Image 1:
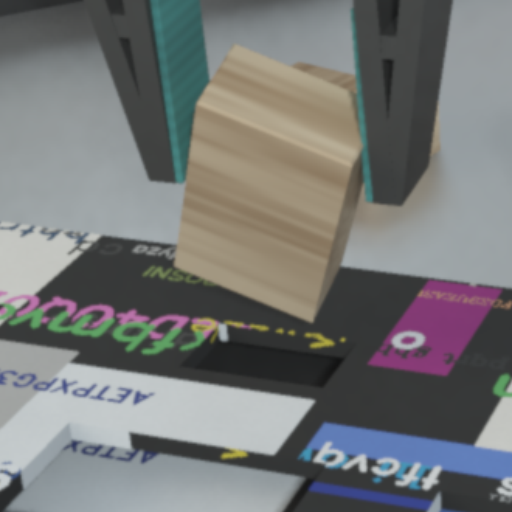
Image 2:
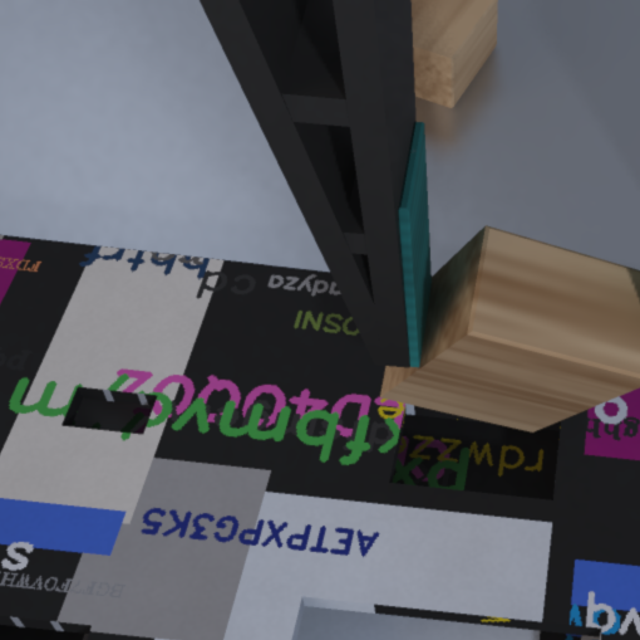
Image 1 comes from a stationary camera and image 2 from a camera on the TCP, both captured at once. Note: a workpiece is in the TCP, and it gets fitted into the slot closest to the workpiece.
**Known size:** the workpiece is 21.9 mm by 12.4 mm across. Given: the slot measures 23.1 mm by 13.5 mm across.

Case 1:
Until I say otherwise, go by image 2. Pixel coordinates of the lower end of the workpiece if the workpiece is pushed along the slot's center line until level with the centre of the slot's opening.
(464, 422)

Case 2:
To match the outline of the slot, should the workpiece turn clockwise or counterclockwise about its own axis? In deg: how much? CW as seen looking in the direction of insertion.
clockwise, 2.0°

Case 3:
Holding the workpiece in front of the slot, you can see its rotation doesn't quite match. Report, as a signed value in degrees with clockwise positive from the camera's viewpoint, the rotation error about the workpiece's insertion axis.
-2.0 degrees

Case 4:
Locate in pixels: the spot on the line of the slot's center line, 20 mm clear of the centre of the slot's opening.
(479, 368)

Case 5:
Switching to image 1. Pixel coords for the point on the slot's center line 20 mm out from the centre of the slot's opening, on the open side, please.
(257, 235)

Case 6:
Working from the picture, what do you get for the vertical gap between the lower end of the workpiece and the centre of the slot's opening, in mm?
12 mm

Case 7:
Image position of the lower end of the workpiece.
(259, 265)

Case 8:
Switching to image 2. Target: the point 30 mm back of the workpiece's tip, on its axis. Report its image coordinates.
(546, 320)

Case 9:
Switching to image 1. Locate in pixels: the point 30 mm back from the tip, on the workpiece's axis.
(285, 137)

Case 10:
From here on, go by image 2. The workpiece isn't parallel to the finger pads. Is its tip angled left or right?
left

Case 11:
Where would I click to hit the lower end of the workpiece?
(464, 372)

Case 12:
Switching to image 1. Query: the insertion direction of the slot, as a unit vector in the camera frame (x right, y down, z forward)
[0.01, 0.88, 0.48]

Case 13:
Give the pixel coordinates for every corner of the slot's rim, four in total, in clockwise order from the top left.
(218, 323), (357, 343), (323, 388), (179, 366)

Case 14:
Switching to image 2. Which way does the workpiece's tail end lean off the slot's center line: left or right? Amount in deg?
right, 18.3°

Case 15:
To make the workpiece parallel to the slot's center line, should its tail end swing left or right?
left

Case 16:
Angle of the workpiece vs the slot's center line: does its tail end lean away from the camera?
no

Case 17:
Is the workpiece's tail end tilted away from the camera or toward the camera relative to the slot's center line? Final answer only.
toward

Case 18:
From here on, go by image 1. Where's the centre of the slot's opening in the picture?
(269, 354)

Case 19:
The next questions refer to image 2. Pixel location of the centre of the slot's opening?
(477, 450)

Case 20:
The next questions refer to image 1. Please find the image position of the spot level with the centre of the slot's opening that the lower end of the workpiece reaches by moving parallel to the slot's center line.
(266, 338)

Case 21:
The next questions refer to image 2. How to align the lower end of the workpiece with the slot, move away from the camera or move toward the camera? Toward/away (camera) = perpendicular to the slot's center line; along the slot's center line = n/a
toward

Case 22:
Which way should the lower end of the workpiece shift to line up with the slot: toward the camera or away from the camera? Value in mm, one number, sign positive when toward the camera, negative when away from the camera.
5

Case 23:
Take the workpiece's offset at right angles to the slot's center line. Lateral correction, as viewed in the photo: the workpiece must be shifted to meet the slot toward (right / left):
Right

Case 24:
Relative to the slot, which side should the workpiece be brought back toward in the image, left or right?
Right
